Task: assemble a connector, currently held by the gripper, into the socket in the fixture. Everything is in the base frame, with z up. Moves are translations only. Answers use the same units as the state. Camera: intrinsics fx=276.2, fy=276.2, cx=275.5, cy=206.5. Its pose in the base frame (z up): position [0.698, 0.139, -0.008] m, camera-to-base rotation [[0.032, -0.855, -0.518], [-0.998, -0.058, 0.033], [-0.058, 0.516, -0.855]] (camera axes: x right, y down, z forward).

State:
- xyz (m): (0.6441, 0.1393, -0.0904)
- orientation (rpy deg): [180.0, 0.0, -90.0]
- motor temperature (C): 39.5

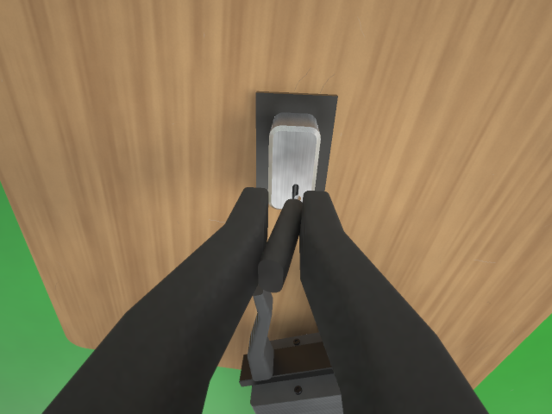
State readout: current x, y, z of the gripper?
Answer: (0.6441, 0.1393, -0.0904)
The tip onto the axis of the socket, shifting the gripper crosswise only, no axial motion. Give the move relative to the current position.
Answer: (-0.0030, 0.0006, 0.0000)
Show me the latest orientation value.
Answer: [180.0, 0.0, -90.0]
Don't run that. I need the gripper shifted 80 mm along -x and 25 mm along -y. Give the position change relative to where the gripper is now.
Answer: (-0.0800, -0.0250, 0.0000)
